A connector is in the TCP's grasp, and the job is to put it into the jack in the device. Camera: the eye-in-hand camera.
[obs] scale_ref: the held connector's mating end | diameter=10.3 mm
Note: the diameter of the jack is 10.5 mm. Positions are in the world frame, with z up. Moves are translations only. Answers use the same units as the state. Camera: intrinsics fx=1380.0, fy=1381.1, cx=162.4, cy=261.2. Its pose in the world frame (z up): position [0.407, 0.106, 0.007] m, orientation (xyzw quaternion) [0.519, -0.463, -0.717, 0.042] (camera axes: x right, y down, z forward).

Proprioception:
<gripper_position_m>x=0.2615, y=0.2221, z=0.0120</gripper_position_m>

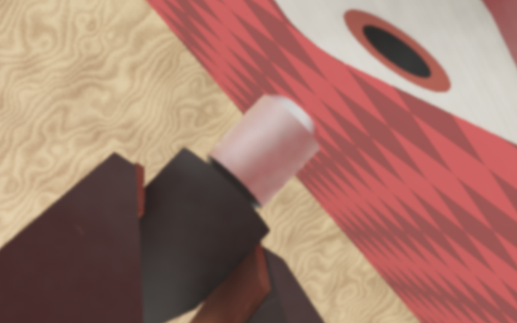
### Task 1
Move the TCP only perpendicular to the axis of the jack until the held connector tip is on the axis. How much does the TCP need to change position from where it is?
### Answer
x=0.0069, y=-0.0113, z=-0.0020
